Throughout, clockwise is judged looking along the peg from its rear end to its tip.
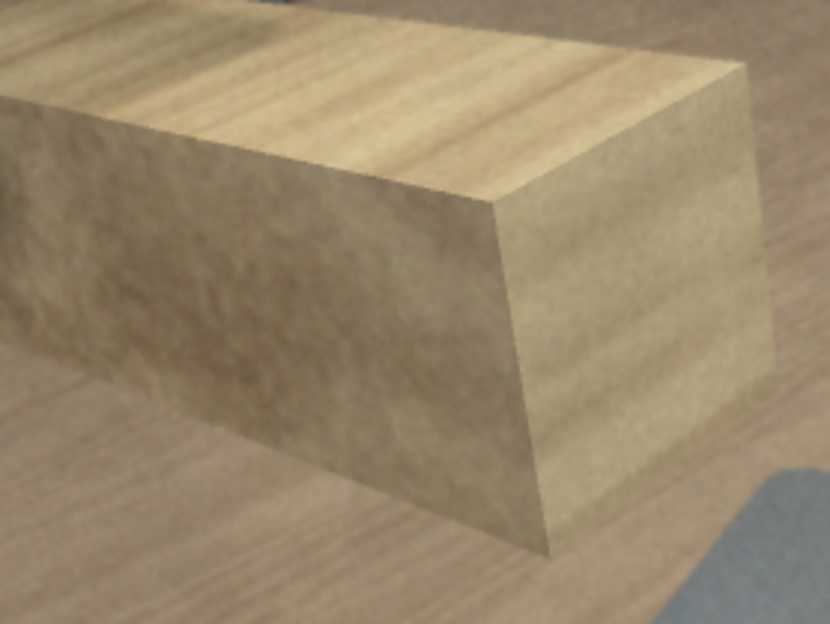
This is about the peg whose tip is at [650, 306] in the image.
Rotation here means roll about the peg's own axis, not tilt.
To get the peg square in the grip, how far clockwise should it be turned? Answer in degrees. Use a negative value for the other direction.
-8.6
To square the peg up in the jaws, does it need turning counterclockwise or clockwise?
counterclockwise
